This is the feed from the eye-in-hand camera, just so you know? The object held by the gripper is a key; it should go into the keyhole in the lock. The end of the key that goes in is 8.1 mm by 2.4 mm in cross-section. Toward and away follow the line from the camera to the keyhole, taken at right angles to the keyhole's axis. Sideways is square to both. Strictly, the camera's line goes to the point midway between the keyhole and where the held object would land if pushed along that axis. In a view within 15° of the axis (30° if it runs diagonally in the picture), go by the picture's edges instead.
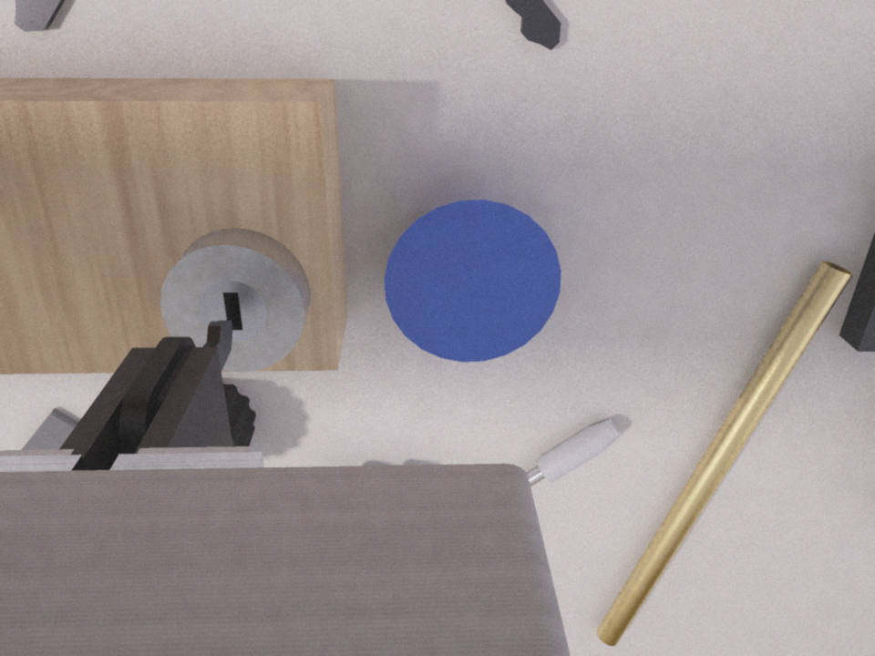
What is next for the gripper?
It's lined up and straight, so guide it straight in.
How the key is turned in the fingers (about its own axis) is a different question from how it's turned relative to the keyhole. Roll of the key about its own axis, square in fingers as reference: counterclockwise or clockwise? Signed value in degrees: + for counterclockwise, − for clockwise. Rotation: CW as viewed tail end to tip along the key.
0
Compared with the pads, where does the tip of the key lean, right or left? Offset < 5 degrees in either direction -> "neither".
neither
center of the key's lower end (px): [225, 325]
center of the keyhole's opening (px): [233, 311]
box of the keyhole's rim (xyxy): [222, 292, 243, 330]
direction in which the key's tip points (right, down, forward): [-0.04, -0.46, 0.89]
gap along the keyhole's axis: 6.5 mm
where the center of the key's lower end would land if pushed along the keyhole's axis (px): [233, 311]
